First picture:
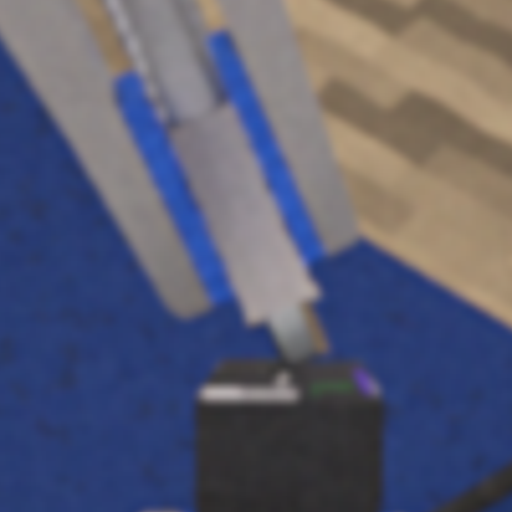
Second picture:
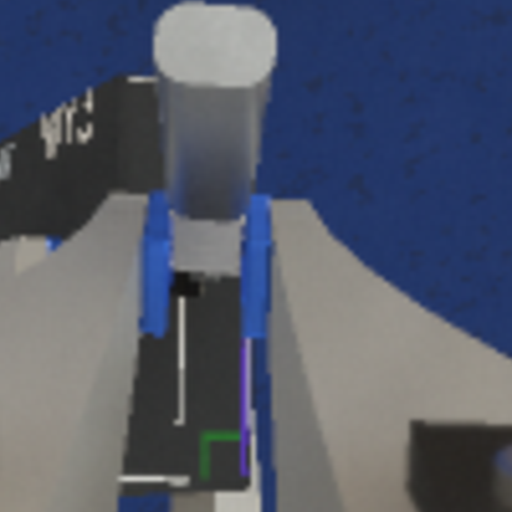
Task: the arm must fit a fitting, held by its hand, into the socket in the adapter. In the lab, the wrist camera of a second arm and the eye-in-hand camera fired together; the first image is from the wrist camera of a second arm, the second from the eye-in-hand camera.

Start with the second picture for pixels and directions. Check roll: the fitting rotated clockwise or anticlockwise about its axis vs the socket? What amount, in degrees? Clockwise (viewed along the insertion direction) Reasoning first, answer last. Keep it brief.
Across its tip, its midline runs from (184, 264) to (228, 269)
Matched to the socket, that would run from (184, 267) to (228, 266)
So it's rolled about 6° clockwise
Answer: 6° clockwise

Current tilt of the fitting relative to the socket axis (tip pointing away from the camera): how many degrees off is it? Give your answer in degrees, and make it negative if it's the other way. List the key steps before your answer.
Tip at (206, 267)
50 mm back along its center line: (213, 78)
If it were straight, that would be at (492, 181)
The difference has a component of 201.0 px nearer to the camera
At about 11.42 px/mm, that's 201.0 / 11.42 = 17.6 mm
Its tail end leans asin(17.6 / 50) = 21° that way, so its tip points further from the camera
Answer: +21

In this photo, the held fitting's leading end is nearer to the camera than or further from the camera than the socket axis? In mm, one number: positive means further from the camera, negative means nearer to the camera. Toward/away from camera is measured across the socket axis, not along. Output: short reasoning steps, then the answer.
The second picture: tip at (206, 267), socket at (185, 281)
The first picture: tip at (306, 360), socket at (286, 373)
Let g be the gap along the axis, d the offset away from the second picture's camera, and s the offset downward in the second picture
s ≈ -0.7 mm
In the second picture it looks 2.4 mm out along the axis: 0.44 g + 0.9 d = 2.4
In the first picture it looks 1.2 mm out along the axis: 1.0 g + 0.02 d - 0.07 s = 1.2
Solving: g = 1.1 mm, d = 2.1 mm
Answer: +2.1

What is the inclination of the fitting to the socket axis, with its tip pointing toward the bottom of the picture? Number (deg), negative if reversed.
+15
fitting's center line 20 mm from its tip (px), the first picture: (218, 156)
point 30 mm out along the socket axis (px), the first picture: (294, 27)
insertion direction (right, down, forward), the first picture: [-0.02, 0.98, 0.19]
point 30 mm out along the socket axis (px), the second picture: (333, 237)
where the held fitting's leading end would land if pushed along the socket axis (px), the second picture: (201, 268)
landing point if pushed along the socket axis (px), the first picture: (305, 372)

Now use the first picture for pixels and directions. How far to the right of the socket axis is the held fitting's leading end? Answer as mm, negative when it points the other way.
+1.8

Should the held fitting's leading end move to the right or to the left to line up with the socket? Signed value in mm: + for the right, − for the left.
-1.8
